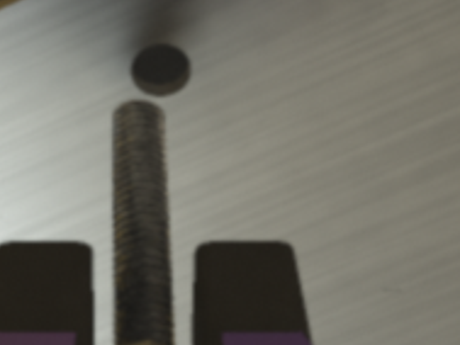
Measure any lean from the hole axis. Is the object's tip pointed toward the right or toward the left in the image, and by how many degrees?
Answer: Toward the right, 3°
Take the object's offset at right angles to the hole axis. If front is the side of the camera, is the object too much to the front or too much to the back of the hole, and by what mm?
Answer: Too much to the back, 2.1 mm.
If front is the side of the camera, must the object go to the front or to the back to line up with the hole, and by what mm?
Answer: To the front, 2.1 mm.
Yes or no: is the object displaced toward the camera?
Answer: No
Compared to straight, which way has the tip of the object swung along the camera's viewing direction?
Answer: Toward the camera
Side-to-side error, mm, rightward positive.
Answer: -2.9 mm
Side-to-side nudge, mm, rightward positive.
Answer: 2.9 mm
